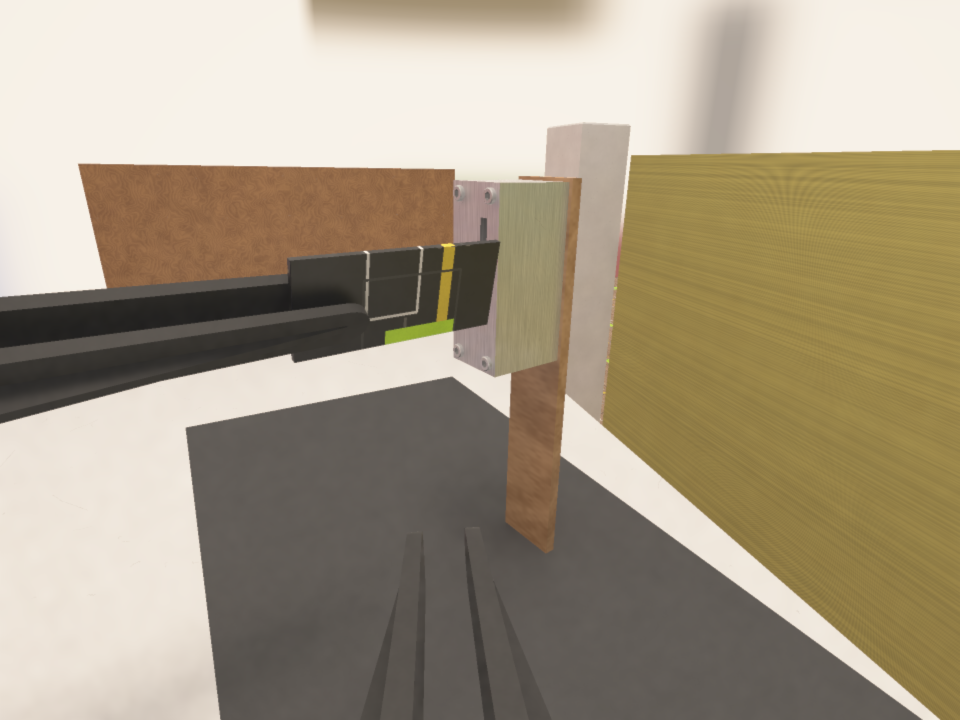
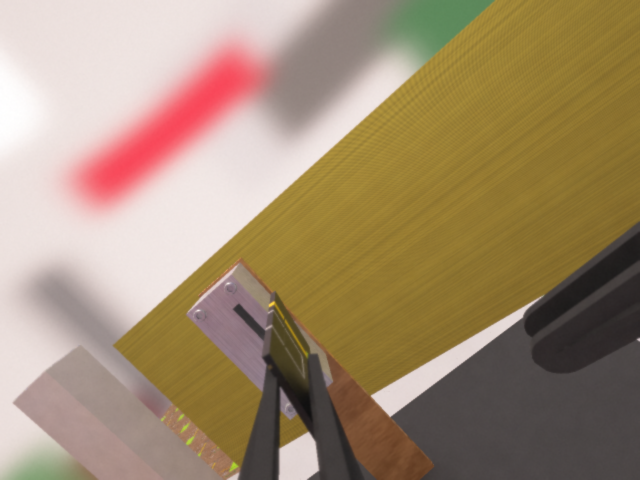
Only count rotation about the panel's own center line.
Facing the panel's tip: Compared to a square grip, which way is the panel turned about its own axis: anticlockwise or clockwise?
clockwise
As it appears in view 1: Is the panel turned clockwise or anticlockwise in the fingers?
anticlockwise
